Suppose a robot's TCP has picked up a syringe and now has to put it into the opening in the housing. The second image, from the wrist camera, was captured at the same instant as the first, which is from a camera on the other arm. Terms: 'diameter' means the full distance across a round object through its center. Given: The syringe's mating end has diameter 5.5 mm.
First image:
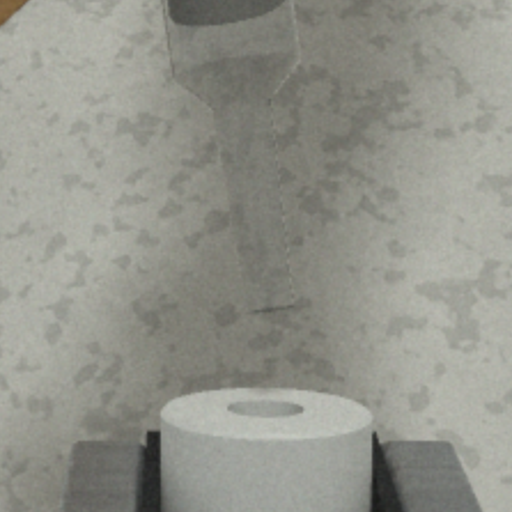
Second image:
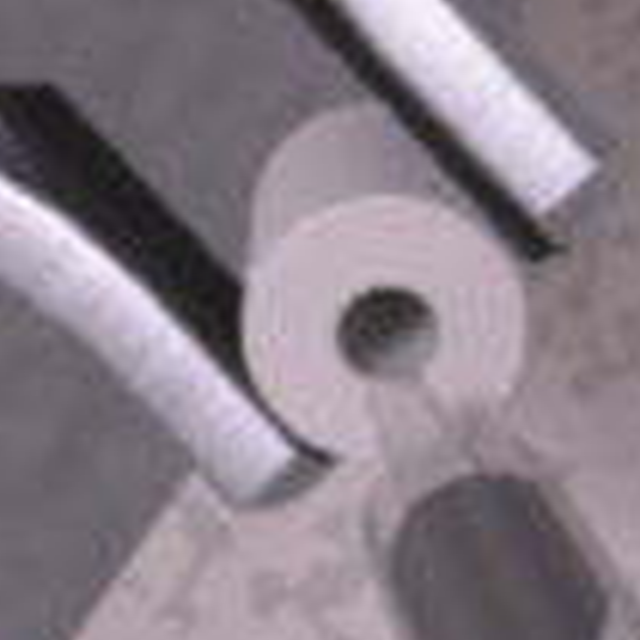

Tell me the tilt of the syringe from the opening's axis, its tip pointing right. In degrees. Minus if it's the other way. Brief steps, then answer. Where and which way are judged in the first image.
Tip at [270, 309]
20 mm back along its center line: [239, 91]
If it were straight, that would be at [272, 87]
The difference has a component of 33.4 px left
At about 11.13 px/mm, that's 33.4 / 11.13 = 3.0 mm
Its rear end leans asin(3.0 / 20) = 9° that way, so its tip points right
Answer: 9

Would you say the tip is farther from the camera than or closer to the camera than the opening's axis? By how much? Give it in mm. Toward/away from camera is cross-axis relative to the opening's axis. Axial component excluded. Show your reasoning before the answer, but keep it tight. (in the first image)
The first image: tip at [270, 309], opening at [265, 408]
The second image: tip at [399, 402], opening at [388, 335]
Let g be the gap along the axis, d the offset away from the first image's camera, and s the offset to the right in the first image
s ≈ 0.3 mm
In the first image it looks 9.0 mm out along the axis: 0.97 g + 0.22 d = 9.0
In the second image it looks 4.3 mm out along the axis: 0.36 g + 0.75 d + 0.56 s = 4.3
Solving: g = 9.0 mm, d = 1.2 mm
Answer: farther, 1.2 mm

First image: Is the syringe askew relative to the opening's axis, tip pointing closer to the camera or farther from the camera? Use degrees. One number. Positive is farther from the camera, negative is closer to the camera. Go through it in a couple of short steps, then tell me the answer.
If it were straight, the syringe would be seen about 84° from end-on
It's seen about 85° from end-on
Its rear end leans 85 - 84 = 1° farther from the camera, so its tip points closer to the camera
Answer: -1
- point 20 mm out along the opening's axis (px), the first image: [267, 188]
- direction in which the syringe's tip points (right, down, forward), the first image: [0.15, 0.99, 0.06]
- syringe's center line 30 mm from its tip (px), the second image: [494, 583]
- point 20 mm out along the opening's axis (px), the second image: [397, 457]
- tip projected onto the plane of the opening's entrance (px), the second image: [395, 350]
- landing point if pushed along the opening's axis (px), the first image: [269, 405]
